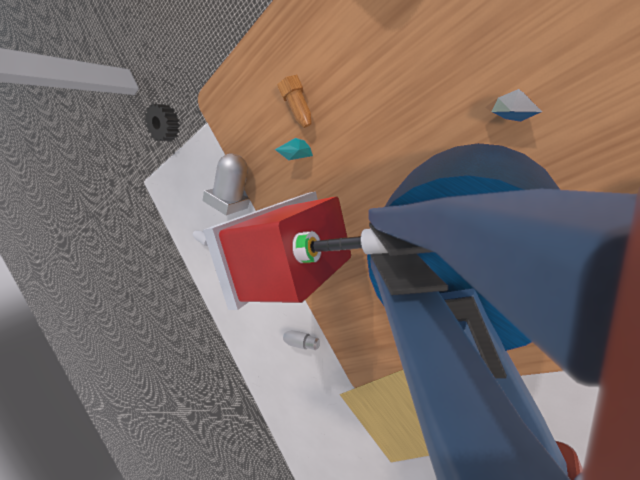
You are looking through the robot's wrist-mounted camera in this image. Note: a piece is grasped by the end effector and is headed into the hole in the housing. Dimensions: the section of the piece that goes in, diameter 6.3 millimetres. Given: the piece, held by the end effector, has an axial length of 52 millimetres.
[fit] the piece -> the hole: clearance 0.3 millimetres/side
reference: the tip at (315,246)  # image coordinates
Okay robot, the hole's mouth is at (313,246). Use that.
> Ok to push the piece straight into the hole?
Yes. It's lined up and straight, so guide it straight in.
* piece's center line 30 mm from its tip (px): (366,241)
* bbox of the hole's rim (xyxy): [309, 240, 316, 253]
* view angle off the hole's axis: 58°
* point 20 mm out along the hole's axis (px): (345,243)
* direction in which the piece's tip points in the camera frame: [-0.84, 0.10, 0.53]
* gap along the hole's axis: 1 mm
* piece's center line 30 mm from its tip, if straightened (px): (366,241)
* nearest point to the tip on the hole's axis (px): (315,246)
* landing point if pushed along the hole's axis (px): (313,246)
